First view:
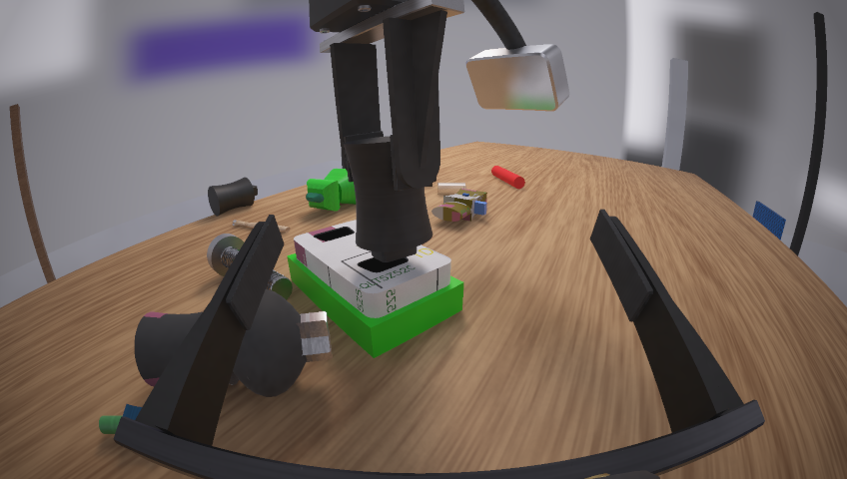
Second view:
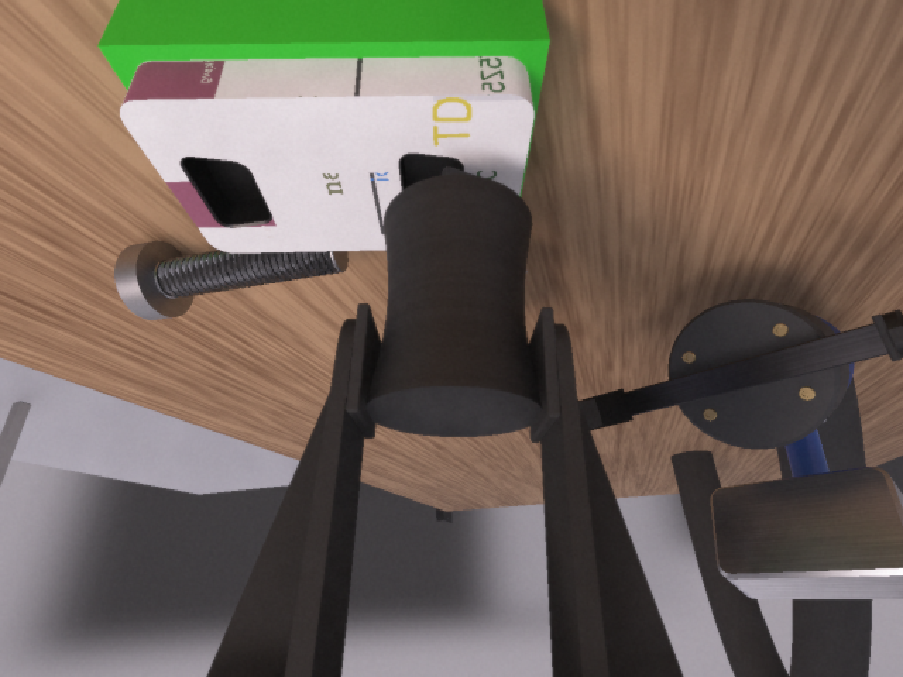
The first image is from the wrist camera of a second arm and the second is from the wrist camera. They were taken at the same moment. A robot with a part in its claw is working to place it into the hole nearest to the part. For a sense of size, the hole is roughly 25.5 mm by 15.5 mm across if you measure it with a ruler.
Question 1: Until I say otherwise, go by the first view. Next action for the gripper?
Swing the part's rear end 3 degrees right, pivoting on its tip. Turn it 12 degrees counterclockwise, as seen from its rear end. Shift the part 6 mm left and 4 mm away from the camera. Then guide it straight in.
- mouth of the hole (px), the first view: (384, 261)
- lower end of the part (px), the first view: (395, 254)
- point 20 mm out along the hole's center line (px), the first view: (382, 225)
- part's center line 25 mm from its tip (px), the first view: (391, 207)
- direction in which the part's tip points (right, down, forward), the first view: [0.06, 0.93, 0.36]
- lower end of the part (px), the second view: (458, 199)
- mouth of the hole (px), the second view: (432, 191)
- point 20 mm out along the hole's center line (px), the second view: (433, 251)
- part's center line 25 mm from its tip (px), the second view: (456, 282)
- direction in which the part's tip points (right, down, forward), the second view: [0.02, -0.91, 0.42]
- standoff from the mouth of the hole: 6 mm
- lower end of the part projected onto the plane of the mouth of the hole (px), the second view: (457, 183)
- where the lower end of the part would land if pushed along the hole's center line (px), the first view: (396, 264)
